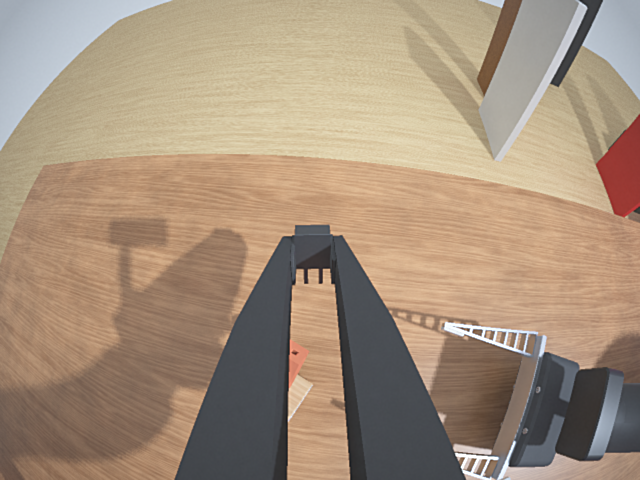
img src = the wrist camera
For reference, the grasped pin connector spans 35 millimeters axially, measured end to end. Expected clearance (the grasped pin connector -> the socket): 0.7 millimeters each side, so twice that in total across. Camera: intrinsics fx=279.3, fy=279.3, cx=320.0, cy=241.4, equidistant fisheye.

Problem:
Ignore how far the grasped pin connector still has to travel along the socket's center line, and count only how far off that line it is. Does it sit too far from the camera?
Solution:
Yes.

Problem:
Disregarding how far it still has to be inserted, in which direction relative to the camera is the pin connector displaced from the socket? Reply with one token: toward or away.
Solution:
away

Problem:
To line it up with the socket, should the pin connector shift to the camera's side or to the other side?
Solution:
the camera's side

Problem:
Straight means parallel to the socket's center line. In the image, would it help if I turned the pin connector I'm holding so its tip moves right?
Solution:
No

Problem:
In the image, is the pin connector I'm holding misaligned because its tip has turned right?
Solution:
Yes

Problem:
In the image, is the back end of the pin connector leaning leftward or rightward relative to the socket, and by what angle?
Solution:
Leftward, 17°

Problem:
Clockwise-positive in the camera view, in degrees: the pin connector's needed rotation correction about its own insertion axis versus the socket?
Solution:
29°

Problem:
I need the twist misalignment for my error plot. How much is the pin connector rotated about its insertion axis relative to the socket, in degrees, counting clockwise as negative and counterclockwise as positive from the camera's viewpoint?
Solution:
29°

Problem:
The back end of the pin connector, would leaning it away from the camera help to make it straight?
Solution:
Yes

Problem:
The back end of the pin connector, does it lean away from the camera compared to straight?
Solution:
No

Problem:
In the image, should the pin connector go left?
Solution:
No
